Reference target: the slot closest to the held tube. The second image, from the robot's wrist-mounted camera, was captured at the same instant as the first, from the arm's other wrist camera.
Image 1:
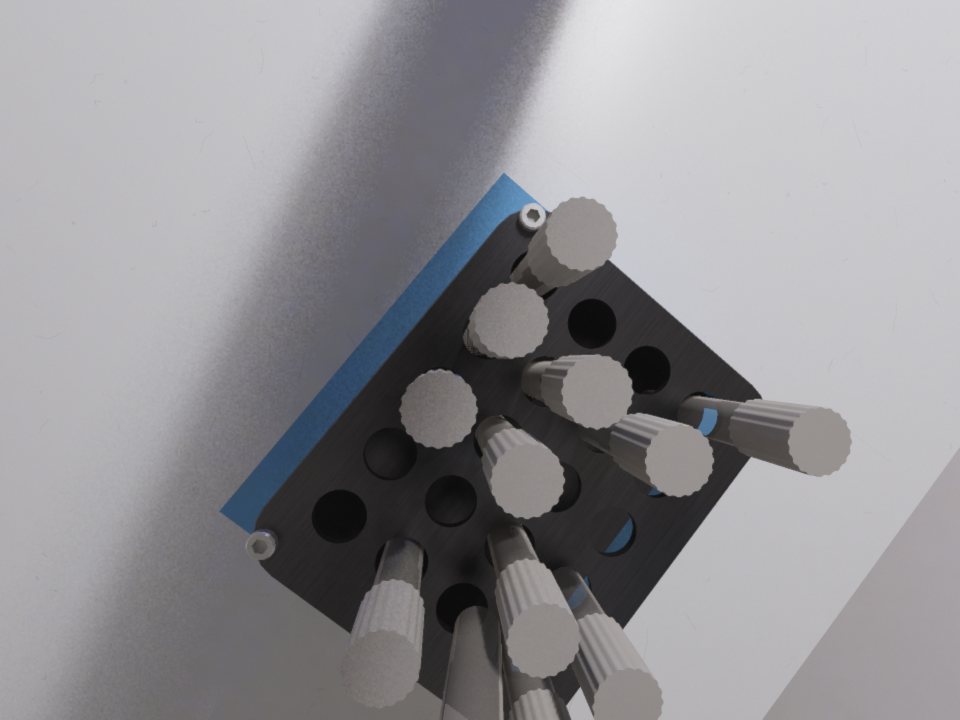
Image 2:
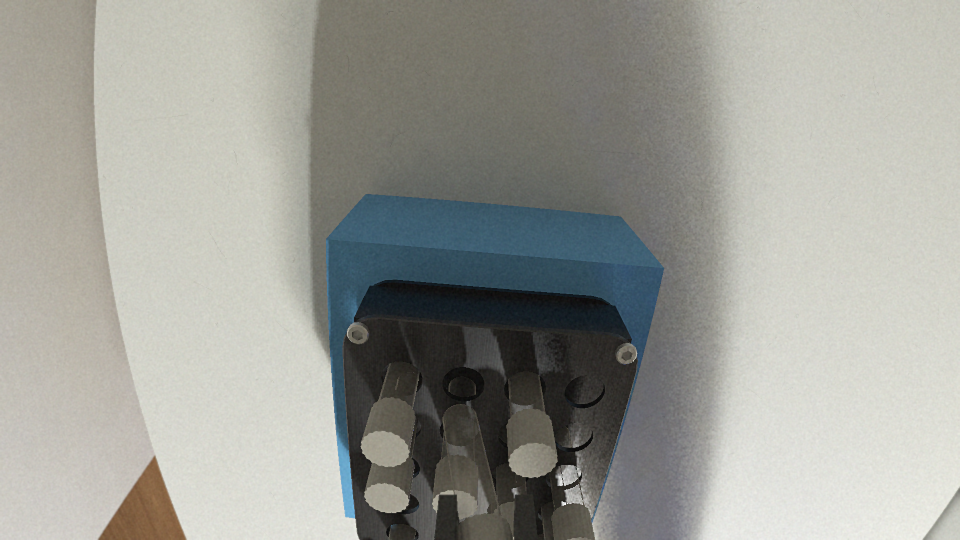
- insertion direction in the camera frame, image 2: [0.00, -0.37, 0.93]
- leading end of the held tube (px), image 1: (477, 627)
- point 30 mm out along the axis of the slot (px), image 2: (459, 448)
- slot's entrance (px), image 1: (462, 608)
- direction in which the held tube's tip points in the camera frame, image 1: [0.04, 0.08, 1.00]
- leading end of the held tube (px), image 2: (459, 416)
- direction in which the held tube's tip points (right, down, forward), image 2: [-0.16, -0.36, 0.92]
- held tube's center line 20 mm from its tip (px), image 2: (468, 461)
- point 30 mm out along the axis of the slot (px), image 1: (470, 718)
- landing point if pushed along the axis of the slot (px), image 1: (473, 597)

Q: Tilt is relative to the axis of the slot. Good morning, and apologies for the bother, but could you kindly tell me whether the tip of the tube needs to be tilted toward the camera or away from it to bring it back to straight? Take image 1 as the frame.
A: Toward

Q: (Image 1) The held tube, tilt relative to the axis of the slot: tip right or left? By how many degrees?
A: 7° right

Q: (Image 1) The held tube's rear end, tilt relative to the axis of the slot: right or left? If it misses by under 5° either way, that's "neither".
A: left

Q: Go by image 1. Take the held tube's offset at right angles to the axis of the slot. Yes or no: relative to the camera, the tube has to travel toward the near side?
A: No

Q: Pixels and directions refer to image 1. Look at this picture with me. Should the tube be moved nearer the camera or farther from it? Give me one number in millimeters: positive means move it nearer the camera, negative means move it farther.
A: -2.4 mm
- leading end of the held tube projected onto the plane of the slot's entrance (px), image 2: (460, 394)
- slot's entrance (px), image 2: (463, 384)

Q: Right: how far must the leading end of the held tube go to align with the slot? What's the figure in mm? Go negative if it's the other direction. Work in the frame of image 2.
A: 0.6

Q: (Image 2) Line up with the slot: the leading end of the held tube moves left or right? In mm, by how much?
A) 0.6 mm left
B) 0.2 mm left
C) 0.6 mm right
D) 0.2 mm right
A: C
